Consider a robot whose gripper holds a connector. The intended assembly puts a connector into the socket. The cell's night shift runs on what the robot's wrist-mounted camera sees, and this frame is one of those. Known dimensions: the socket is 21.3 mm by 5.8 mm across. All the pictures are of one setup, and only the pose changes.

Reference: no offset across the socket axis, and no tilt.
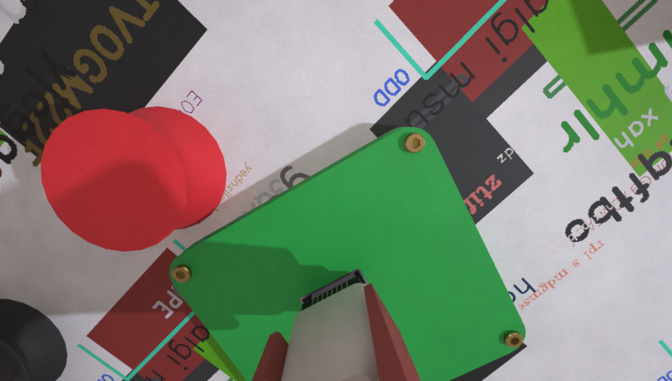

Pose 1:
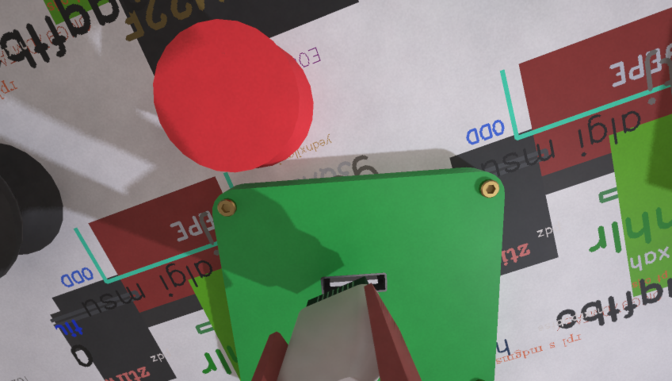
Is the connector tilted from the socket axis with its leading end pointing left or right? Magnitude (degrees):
right, 5 degrees
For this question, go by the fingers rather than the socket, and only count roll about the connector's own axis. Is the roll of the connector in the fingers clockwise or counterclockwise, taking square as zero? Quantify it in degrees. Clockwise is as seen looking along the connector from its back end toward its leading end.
clockwise, 2 degrees
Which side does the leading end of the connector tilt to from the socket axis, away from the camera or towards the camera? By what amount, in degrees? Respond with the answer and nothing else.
0 degrees
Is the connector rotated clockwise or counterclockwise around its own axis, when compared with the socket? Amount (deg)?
counterclockwise, 24 degrees
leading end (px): (339, 294)

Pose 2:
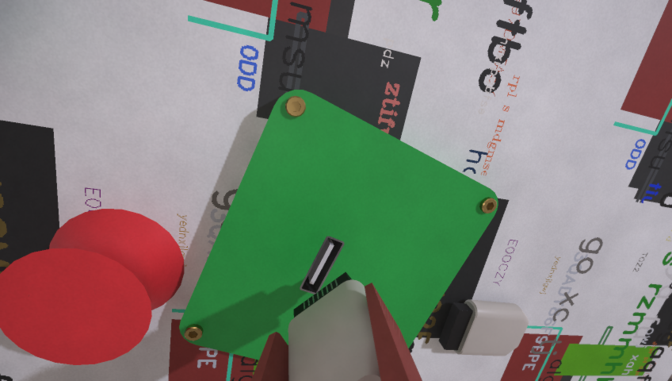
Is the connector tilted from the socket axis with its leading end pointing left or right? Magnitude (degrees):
0 degrees
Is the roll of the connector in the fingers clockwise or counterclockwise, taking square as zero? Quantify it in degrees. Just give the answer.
counterclockwise, 5 degrees
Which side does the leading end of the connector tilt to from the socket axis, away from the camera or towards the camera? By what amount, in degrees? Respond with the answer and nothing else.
away, 3 degrees
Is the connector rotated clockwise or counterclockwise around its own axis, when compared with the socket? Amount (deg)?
clockwise, 28 degrees
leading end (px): (324, 295)
